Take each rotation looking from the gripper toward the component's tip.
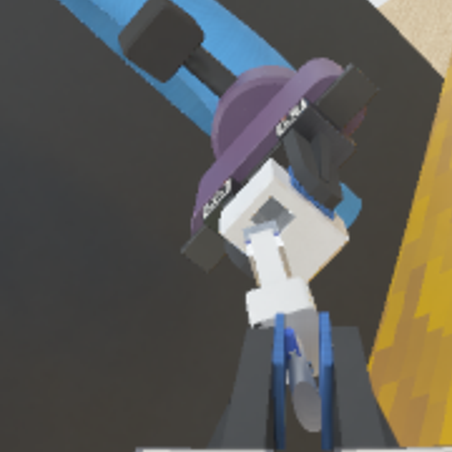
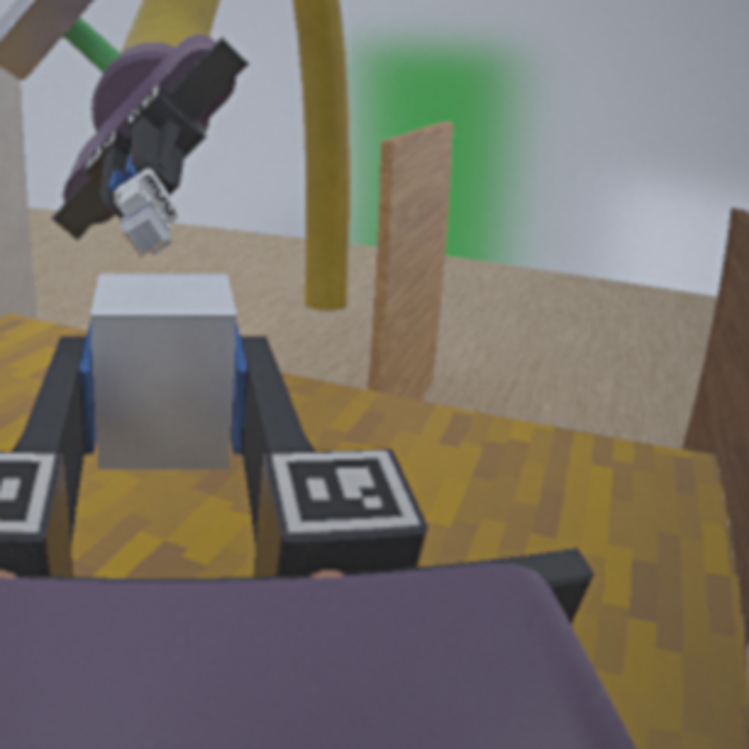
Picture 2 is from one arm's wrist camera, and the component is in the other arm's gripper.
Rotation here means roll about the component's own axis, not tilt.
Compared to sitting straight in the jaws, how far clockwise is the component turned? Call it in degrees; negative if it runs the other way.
-13
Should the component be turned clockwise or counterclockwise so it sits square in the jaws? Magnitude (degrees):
13 degrees clockwise
